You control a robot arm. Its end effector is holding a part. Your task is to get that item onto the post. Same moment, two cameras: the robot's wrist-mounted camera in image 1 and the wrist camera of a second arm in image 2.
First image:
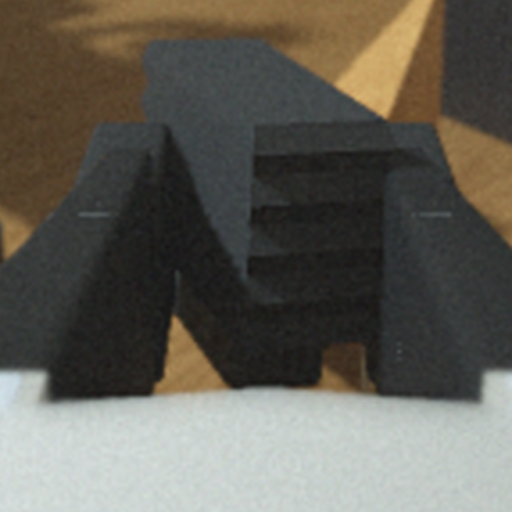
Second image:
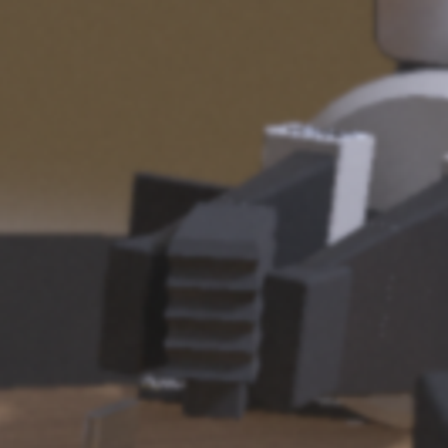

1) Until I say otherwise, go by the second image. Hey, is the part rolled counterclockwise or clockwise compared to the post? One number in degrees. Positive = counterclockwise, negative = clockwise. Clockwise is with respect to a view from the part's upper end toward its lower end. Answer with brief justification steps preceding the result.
Across its lower end, its midline runs from (189, 399) to (247, 403)
Matched to the post, that would run from (192, 396) to (245, 405)
So it's rolled about 20° counterclockwise
Final answer: 20
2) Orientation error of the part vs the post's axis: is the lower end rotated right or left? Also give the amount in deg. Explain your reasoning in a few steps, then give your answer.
Lower end at (218, 401)
20 mm back along its center line: (223, 278)
If it were straight, that would be at (232, 278)
The difference has a component of 8.8 px left
At about 6.36 px/mm, that's 8.8 / 6.36 = 1.4 mm
Its upper end leans asin(1.4 / 20) = 4° that way, so its lower end points right
Final answer: Right, 4°
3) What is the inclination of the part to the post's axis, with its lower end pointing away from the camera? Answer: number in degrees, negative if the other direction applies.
1
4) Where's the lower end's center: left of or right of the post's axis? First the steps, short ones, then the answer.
Lower end at (218, 401), post at (113, 407)
Gap along the axis ≈ 2.9 mm
Pushed straight on, it lands at (216, 418)
Its miss has a component of 103.9 px right
Scale that way ≈ 6.21 px/mm
Offset = 103.9 / 6.21 = 16.7 mm
Final answer: Right
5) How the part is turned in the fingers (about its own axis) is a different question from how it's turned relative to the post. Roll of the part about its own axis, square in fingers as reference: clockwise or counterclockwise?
Counterclockwise
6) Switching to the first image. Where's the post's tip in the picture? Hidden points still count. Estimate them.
(379, 340)
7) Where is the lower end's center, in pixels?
(242, 348)
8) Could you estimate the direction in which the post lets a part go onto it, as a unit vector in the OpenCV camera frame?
[0.00, 0.94, 0.35]
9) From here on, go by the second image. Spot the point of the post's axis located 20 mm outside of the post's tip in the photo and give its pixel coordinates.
(125, 285)
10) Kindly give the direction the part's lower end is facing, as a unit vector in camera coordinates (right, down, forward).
[-0.03, 0.95, 0.30]
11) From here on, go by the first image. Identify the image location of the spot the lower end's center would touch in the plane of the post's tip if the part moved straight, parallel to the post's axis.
(242, 373)
